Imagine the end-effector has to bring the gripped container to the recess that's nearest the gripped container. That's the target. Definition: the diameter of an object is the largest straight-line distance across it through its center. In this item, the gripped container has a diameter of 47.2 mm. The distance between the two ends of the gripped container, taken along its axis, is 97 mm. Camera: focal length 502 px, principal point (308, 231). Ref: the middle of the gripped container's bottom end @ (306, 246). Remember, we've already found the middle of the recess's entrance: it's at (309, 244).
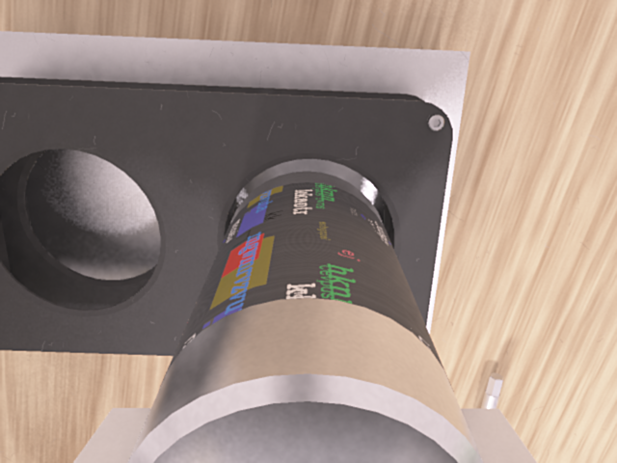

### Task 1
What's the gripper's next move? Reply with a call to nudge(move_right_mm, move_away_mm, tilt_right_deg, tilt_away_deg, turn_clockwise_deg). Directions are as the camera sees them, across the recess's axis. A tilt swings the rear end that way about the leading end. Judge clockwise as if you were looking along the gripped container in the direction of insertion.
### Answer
nudge(0.8, -0.6, 0, 0, 0)

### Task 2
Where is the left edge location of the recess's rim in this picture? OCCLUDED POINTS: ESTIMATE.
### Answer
(223, 244)

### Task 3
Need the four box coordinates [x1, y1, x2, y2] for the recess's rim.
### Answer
[224, 160, 395, 319]

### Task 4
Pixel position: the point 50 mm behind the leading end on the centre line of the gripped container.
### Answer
(306, 336)

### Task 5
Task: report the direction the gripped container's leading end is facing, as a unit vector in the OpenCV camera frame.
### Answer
[0.00, -0.35, 0.94]

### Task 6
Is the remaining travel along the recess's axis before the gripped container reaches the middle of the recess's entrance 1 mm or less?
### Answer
yes

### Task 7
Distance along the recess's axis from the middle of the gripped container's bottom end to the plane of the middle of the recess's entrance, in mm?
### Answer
0 mm

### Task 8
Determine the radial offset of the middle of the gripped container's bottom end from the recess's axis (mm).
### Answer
1 mm
